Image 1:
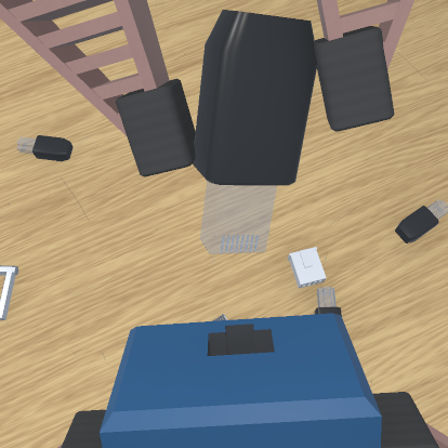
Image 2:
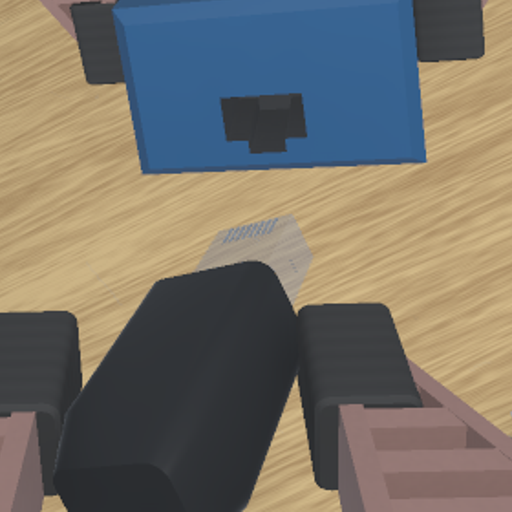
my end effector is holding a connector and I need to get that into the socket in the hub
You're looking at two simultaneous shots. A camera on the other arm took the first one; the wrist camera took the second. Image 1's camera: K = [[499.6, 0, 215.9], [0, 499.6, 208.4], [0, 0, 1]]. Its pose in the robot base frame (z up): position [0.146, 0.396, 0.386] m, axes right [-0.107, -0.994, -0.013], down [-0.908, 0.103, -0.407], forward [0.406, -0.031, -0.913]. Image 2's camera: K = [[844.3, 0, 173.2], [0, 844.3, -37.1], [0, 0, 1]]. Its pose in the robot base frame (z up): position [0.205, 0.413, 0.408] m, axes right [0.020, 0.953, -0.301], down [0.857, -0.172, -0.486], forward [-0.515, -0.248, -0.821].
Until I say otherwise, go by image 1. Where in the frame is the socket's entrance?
[240, 342]
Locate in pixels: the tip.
[232, 246]
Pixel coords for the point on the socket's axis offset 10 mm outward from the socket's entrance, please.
[236, 295]
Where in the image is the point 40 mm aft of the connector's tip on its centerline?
[263, 34]
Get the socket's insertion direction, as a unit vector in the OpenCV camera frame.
[0.09, 0.93, 0.35]
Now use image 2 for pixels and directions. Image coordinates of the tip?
[265, 242]
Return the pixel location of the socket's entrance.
[263, 117]
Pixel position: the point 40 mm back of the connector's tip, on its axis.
[139, 483]
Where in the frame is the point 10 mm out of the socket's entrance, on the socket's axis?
[256, 150]
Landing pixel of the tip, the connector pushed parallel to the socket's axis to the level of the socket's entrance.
[274, 187]
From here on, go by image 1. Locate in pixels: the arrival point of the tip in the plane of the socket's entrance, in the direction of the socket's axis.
[237, 309]
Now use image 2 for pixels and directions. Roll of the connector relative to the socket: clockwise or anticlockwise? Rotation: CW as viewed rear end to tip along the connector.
Anticlockwise
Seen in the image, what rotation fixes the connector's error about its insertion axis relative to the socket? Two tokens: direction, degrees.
clockwise 19
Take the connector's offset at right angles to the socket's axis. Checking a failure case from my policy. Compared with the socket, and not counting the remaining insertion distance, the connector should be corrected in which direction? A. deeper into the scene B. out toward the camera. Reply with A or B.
B
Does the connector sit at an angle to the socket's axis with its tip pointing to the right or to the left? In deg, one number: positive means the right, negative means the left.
12
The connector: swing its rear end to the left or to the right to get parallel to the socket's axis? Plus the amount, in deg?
Right, 12 degrees
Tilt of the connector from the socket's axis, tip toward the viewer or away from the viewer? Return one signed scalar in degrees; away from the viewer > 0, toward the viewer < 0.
-3
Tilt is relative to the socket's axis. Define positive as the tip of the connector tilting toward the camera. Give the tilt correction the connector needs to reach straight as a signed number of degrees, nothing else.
-3
